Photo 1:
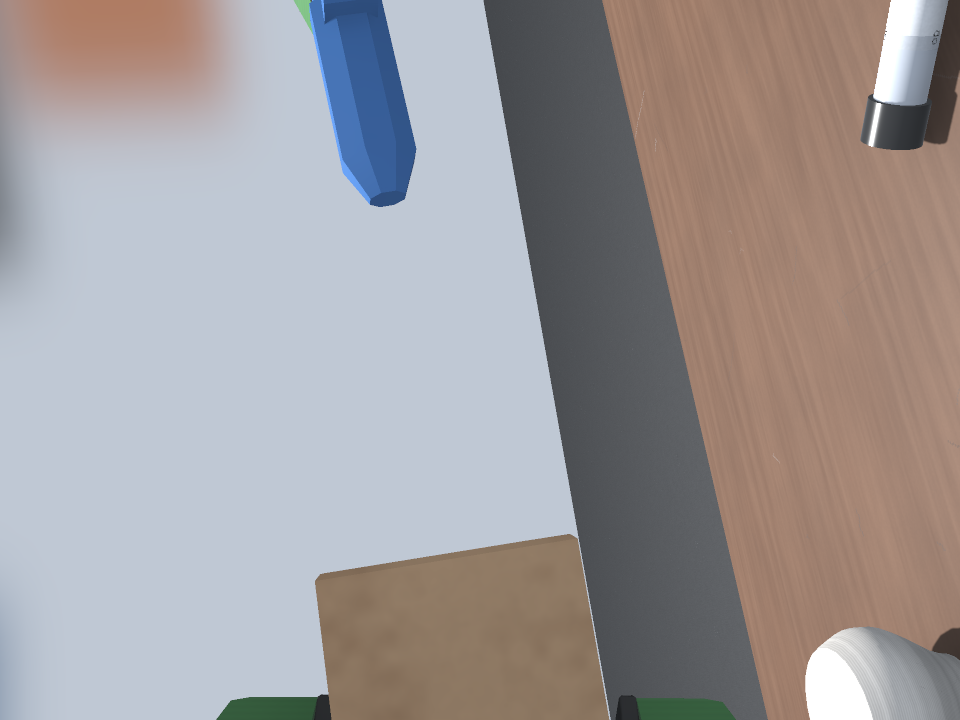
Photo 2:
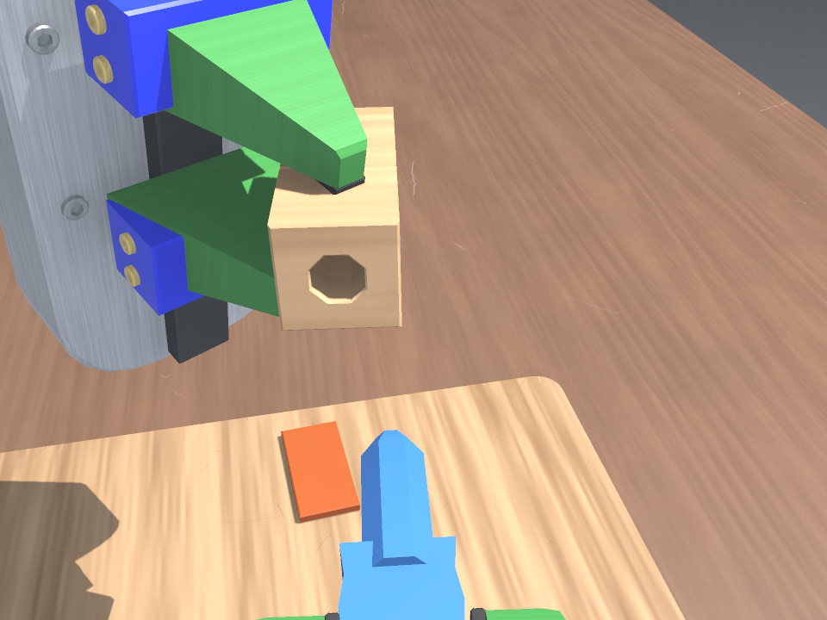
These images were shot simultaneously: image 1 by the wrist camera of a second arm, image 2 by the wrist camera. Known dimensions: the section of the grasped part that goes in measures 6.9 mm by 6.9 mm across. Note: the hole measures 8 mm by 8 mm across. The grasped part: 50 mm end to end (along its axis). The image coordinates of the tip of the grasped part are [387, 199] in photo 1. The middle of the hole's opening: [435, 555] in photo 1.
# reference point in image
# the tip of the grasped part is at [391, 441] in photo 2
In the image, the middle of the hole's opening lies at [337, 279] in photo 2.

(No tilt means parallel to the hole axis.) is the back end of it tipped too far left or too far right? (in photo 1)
left

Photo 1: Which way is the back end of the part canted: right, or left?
It's canted left.
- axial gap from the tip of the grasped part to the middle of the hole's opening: 33 mm
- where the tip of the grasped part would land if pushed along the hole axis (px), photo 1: [440, 554]
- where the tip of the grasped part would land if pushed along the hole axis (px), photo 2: [386, 284]
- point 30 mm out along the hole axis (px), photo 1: [383, 199]
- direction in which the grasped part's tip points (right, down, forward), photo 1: [0.22, 0.95, -0.20]

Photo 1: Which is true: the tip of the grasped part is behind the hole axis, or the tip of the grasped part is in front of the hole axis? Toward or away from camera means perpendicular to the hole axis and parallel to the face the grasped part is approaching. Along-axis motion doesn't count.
behind

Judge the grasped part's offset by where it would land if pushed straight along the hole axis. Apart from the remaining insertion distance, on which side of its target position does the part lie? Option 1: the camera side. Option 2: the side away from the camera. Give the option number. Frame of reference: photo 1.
2
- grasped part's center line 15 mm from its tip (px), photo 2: [397, 540]

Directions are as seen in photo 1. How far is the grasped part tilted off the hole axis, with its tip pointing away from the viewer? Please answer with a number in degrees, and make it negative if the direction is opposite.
-1
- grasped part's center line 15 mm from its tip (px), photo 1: [355, 55]

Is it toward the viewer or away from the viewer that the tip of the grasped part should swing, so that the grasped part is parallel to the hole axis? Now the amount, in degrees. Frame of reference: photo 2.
toward, 4 degrees
